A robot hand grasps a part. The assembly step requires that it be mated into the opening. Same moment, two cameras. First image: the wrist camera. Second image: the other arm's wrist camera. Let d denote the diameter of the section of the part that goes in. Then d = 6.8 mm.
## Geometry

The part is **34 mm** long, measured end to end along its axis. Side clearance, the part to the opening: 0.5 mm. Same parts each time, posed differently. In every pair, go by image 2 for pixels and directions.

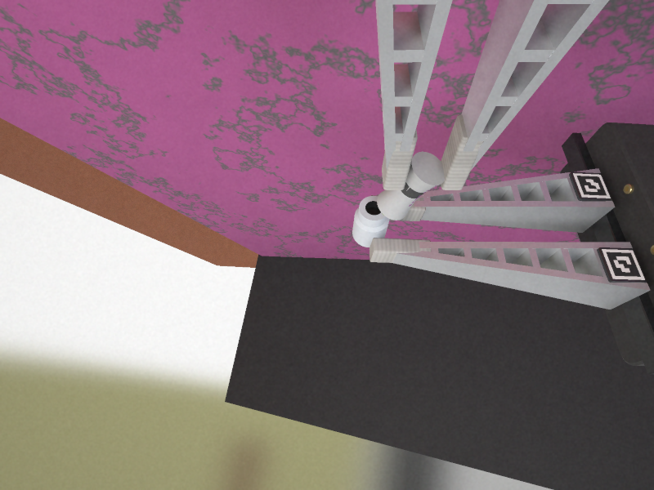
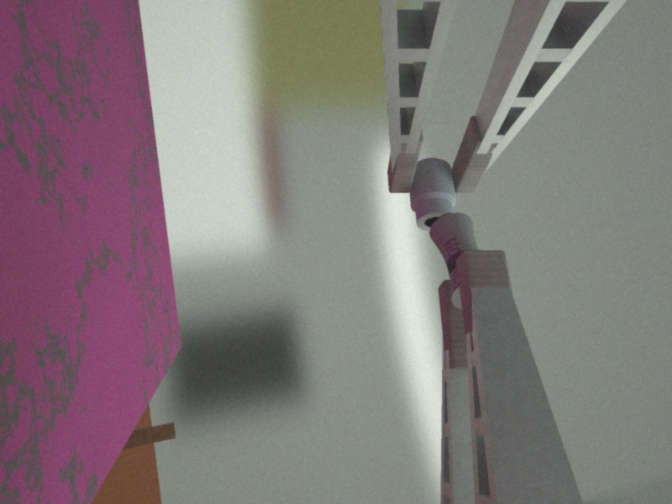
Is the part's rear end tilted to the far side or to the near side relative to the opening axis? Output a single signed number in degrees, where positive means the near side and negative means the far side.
17

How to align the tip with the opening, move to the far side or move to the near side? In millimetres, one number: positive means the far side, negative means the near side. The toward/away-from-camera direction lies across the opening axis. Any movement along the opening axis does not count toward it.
4

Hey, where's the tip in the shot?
(447, 219)

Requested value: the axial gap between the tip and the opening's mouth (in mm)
2 mm

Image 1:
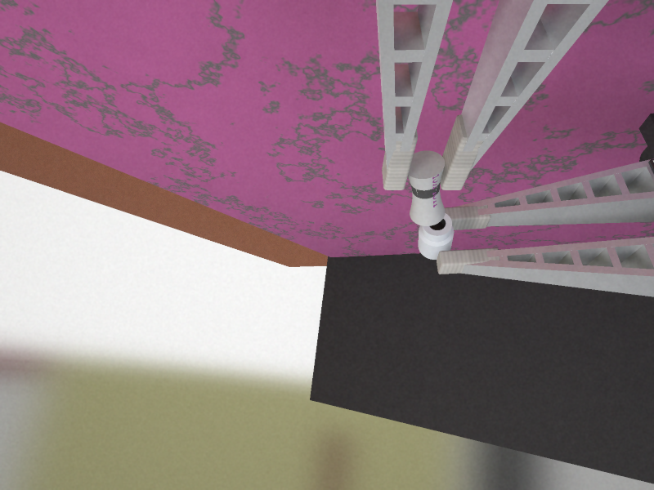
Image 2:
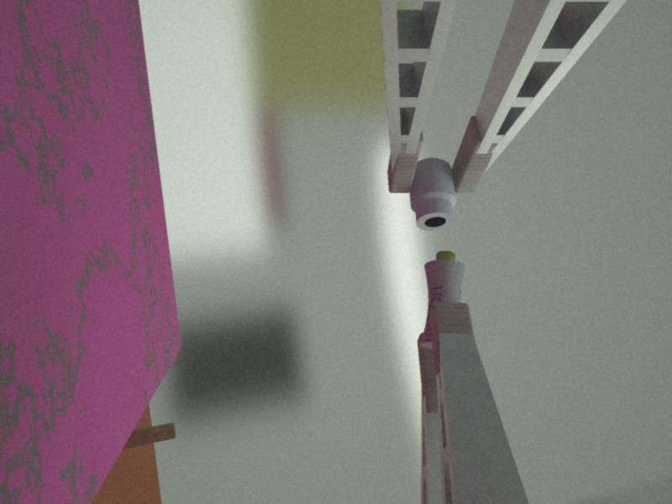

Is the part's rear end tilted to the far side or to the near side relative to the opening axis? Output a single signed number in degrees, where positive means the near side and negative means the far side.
-1

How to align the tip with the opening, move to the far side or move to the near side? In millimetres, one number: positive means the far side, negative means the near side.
-6

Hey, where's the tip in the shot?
(445, 254)

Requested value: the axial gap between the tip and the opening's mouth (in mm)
10 mm
